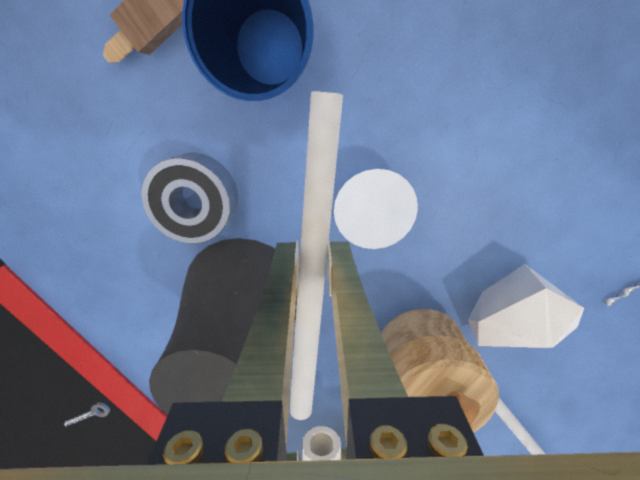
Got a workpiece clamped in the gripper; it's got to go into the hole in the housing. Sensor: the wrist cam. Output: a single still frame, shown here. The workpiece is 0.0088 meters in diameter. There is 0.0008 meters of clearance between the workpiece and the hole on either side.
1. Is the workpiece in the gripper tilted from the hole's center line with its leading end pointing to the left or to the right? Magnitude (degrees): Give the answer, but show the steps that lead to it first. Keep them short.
Leading end at (300, 410)
50 mm back along its center line: (309, 302)
If it were straight, that would be at (296, 307)
The difference has a component of 13.6 px to the right
At about 2.94 px/mm, that's 13.6 / 2.94 = 4.6 mm
Its back end leans asin(4.6 / 50) = 5° that way, so its leading end points to the left
Answer: 5 degrees left

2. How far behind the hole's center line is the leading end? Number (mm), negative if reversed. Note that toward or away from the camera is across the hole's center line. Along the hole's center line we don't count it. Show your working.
Leading end at (300, 410), hole at (321, 443)
Gap along the axis ≈ 18.2 mm
Pushed straight in, it lands at (302, 440)
Its miss has a component of 4.0 px away from the viewer
Scale that way ≈ 2.26 px/mm
Offset = 4.0 / 2.26 = 1.8 mm
Answer: 1.8

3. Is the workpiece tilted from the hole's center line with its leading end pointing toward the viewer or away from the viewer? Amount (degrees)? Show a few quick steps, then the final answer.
If it were straight, the workpiece would be seen about 39° from end-on
It's seen about 42° from end-on
Its back end leans 42 - 39 = 3° away from the viewer, so its leading end points toward the viewer
Answer: 3 degrees toward

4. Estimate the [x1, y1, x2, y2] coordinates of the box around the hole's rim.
[309, 432, 333, 455]

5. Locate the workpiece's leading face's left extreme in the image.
(289, 410)

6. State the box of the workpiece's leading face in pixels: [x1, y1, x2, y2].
[289, 401, 311, 419]

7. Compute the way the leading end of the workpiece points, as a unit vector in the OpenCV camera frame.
[-0.08, 0.93, 0.37]

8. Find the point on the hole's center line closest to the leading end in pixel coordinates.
(321, 413)
